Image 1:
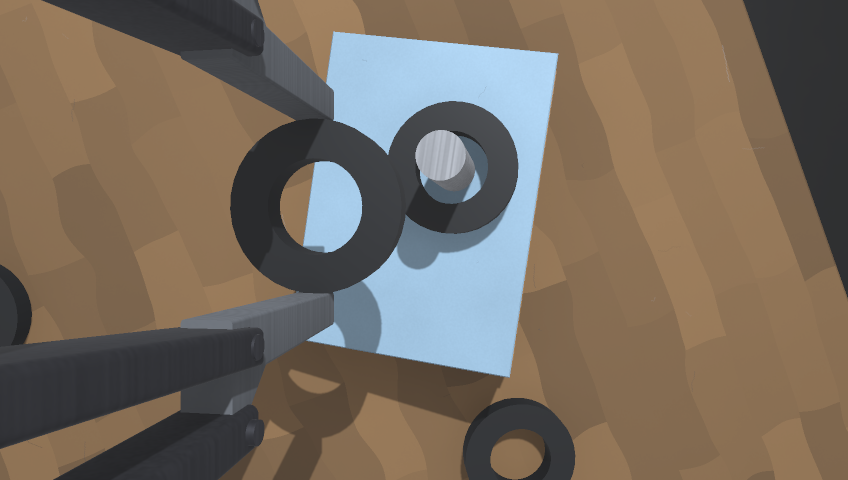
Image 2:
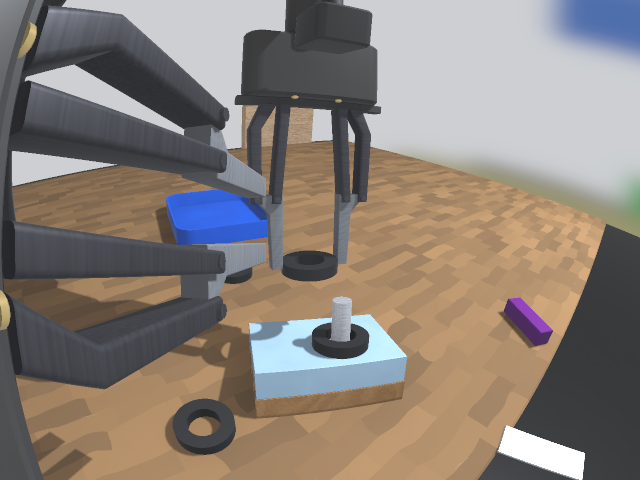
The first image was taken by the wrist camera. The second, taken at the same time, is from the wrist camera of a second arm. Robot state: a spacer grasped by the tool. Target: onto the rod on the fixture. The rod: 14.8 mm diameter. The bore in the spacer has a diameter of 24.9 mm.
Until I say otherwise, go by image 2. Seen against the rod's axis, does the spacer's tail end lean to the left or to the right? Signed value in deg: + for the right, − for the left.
-1.0
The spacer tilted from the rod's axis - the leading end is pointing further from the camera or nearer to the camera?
further
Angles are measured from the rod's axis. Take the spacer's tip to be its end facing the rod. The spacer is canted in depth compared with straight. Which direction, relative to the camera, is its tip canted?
Away from the camera
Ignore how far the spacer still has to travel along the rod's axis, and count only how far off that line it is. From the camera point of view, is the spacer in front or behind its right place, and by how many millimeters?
Behind, 21.4 mm
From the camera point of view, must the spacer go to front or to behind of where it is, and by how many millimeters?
To front, 21.4 mm
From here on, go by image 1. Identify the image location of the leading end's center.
(324, 207)
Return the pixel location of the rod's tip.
(440, 155)
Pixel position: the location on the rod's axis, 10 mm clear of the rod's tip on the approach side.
(435, 150)
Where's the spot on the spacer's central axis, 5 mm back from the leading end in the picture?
(319, 206)
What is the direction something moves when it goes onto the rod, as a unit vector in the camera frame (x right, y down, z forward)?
[0.16, 0.00, 0.99]
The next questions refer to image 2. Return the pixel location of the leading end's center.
(309, 270)
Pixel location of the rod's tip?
(342, 300)
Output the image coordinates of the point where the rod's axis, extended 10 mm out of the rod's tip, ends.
(342, 287)
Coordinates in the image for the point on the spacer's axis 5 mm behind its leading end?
(309, 264)
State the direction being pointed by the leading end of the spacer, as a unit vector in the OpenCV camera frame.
[0.00, 0.96, 0.29]
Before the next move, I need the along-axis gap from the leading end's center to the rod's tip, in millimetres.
16.1
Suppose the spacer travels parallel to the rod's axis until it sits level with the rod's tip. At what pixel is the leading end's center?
(309, 289)
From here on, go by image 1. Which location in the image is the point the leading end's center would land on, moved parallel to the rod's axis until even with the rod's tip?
(341, 209)
